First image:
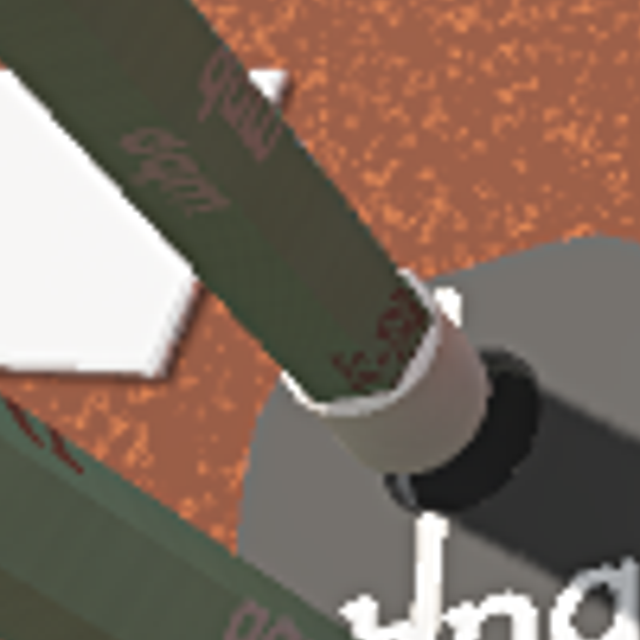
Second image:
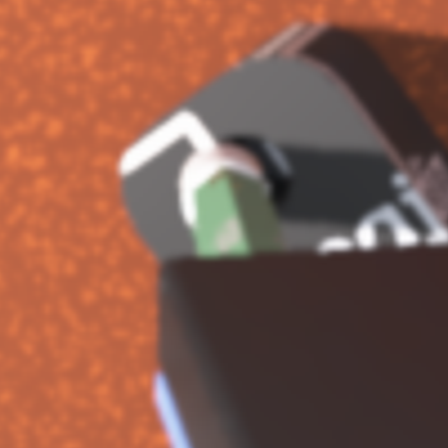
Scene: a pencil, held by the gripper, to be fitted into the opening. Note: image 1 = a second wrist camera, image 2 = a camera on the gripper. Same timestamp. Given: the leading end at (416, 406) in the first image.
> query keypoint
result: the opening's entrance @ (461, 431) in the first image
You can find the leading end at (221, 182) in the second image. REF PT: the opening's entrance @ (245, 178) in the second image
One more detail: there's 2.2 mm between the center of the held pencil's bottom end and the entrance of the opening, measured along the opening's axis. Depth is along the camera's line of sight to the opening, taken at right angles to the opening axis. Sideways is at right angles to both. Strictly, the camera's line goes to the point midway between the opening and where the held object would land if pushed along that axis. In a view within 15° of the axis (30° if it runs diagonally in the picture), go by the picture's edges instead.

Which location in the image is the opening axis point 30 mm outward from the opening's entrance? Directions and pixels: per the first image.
(195, 217)
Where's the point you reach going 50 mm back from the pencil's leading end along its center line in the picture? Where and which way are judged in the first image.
(137, 73)
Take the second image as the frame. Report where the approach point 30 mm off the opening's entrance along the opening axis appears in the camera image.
(185, 239)
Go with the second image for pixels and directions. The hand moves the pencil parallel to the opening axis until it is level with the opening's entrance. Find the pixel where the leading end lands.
(226, 178)
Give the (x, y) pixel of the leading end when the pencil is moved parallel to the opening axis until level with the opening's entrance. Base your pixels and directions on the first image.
(434, 420)
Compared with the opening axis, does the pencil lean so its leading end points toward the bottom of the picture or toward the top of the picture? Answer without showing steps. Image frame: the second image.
Down
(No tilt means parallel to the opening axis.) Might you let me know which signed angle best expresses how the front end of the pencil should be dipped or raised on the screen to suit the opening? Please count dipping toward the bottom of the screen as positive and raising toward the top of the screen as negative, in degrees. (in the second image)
-3°
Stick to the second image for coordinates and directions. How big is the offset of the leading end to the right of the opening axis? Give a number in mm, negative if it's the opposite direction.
-2.6
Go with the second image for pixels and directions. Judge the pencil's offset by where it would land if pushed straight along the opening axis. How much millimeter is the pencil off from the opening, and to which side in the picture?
2.6 mm to the left
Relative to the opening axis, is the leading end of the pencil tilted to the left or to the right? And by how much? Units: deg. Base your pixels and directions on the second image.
Left, 17°
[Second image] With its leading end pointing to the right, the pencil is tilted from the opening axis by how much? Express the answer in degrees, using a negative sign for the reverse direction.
-17
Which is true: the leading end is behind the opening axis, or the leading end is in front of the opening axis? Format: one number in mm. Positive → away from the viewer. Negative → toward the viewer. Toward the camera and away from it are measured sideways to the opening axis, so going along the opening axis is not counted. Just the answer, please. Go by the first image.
+2.5
